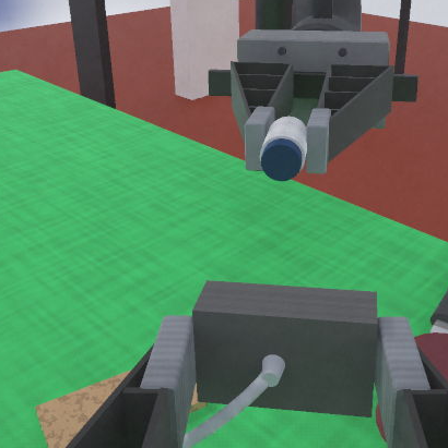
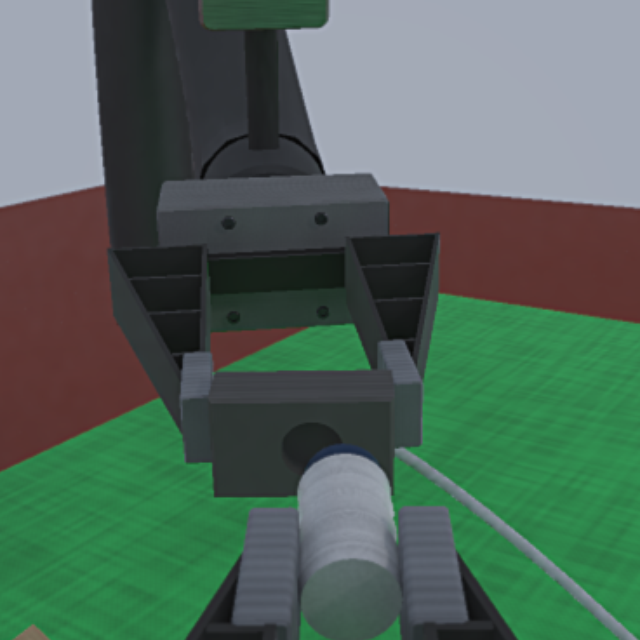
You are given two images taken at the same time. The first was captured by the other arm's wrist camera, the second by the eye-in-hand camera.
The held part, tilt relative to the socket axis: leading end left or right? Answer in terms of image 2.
Left
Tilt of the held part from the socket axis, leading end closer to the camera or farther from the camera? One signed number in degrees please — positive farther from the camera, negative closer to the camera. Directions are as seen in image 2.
0
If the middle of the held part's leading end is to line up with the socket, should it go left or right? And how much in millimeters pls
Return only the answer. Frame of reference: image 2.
6.6 mm left
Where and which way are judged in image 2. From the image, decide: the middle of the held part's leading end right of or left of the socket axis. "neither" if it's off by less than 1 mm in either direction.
Right
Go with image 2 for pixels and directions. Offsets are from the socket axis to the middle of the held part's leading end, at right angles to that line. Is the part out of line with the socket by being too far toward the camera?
Yes
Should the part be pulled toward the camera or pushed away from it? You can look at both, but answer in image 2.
pushed
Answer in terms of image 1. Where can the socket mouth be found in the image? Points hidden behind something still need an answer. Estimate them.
[281, 328]
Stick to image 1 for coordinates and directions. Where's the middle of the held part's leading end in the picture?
[280, 163]
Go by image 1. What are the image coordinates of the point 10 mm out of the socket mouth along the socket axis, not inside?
[286, 308]
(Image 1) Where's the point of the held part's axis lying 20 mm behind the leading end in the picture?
[285, 145]
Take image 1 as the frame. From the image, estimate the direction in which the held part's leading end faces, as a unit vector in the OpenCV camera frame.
[-0.09, 0.35, -0.93]
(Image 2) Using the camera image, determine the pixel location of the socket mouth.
[312, 450]
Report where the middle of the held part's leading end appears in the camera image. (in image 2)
[342, 476]
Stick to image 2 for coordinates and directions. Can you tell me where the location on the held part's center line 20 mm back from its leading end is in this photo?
[347, 541]
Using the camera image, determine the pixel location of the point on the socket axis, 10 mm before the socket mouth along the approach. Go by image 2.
[311, 471]
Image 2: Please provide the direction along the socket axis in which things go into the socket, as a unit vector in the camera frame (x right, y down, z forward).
[0.00, -0.34, 0.94]
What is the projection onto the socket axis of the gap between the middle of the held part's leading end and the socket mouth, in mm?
58.2
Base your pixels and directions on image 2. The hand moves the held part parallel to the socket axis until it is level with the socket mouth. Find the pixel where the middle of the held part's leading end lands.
[342, 346]
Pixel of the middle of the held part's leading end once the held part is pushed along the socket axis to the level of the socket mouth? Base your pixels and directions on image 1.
[252, 235]
